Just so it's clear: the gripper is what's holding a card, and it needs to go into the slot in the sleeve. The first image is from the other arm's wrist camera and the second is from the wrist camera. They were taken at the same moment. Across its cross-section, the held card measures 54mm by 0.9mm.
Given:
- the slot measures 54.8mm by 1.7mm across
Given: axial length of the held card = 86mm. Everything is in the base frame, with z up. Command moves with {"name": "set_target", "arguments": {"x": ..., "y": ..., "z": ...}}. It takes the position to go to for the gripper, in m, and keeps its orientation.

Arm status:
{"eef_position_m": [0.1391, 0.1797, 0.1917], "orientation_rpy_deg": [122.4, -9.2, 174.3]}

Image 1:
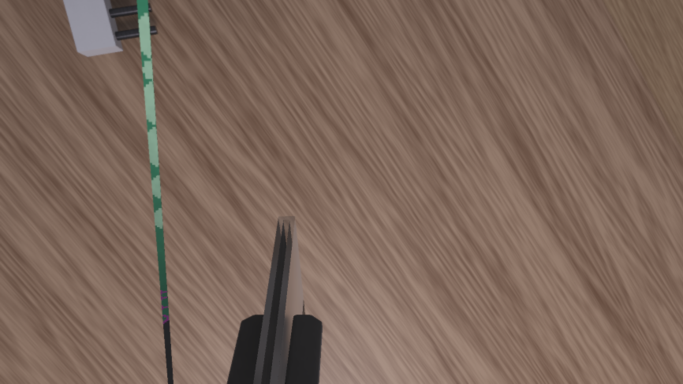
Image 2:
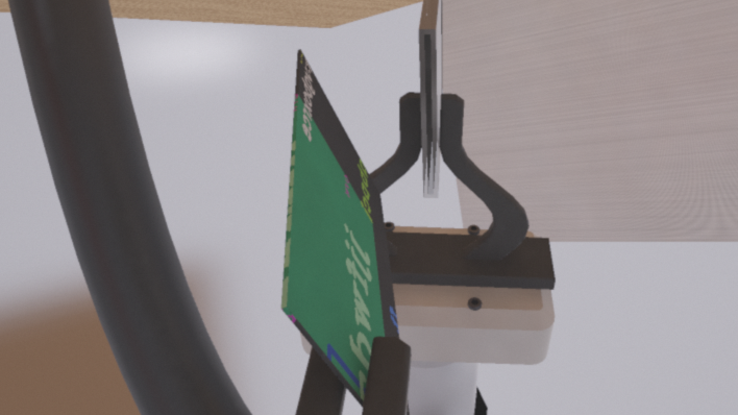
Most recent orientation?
[122.4, -9.2, 174.3]
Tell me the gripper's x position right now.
0.1391
